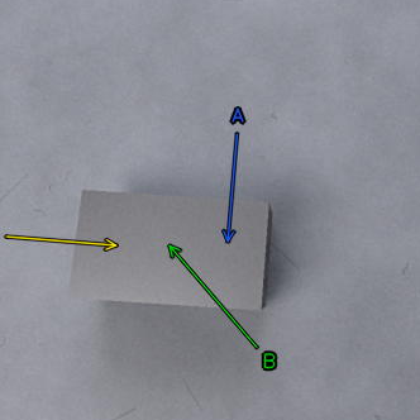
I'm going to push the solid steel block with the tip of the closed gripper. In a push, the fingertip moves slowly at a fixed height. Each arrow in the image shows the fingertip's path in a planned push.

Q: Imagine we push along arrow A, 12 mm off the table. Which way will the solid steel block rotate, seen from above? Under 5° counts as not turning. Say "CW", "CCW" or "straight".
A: CW
